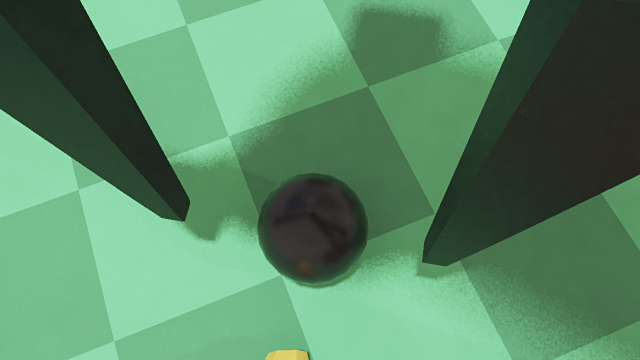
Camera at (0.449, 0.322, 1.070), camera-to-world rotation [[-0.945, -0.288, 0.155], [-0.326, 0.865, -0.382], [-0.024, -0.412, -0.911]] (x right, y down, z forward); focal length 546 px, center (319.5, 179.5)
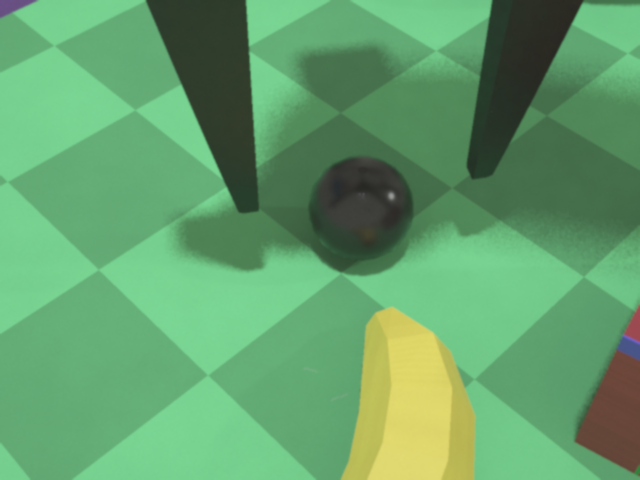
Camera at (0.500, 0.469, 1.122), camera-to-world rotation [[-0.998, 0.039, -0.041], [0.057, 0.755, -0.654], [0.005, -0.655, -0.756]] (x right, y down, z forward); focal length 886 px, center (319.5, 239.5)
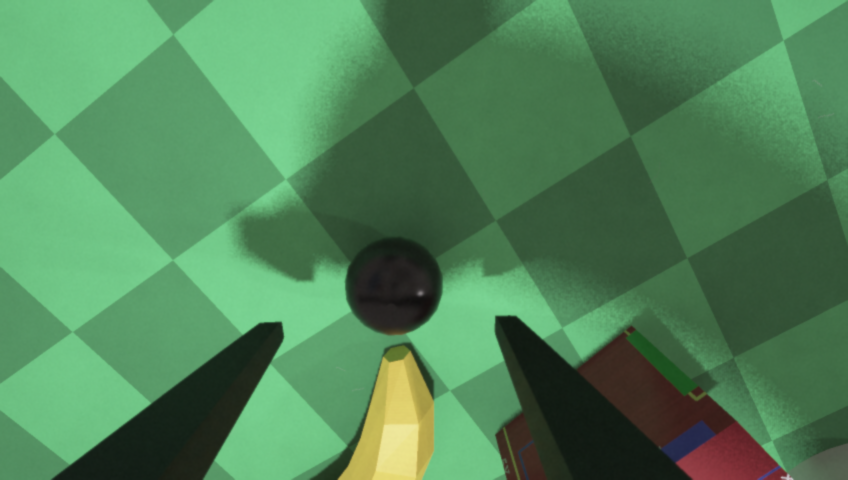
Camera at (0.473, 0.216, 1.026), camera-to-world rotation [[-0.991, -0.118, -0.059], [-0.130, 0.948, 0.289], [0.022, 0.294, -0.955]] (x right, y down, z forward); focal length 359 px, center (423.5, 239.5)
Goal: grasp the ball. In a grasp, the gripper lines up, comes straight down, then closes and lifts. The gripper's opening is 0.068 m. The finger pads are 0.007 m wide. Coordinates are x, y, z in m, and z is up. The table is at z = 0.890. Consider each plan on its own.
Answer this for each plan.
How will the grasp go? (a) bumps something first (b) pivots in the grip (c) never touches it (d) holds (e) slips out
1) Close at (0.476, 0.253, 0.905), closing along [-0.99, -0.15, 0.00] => e
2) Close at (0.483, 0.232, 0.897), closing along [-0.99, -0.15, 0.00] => c
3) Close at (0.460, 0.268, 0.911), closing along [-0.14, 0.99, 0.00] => e
